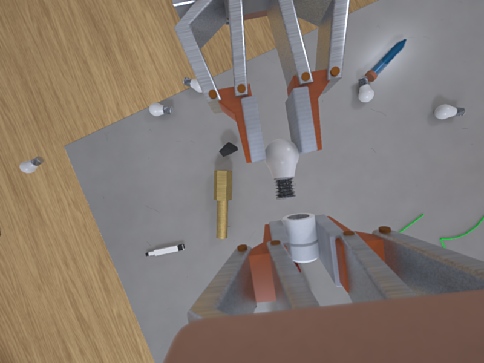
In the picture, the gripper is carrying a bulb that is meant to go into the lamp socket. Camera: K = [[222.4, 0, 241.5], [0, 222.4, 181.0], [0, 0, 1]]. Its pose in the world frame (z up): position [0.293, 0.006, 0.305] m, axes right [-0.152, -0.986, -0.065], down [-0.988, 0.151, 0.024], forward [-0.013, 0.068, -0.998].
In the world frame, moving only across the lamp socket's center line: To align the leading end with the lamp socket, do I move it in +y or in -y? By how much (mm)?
-y, 5 mm
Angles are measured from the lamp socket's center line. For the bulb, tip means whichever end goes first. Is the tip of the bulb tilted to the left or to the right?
The tip is tilted to the left.
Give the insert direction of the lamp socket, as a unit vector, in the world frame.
[-1.00, 0.00, -0.02]
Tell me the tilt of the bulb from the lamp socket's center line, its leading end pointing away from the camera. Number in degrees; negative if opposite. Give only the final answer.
-3
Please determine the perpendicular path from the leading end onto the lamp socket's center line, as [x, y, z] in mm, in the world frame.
[0.0, -5.2, 0.6]
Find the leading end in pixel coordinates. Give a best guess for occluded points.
(286, 198)
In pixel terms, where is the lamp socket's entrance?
(298, 216)
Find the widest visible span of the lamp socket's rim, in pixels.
23 px
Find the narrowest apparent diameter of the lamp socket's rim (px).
5 px
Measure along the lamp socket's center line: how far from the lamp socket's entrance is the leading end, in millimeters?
11 mm
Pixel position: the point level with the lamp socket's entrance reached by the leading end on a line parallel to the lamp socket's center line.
(288, 217)
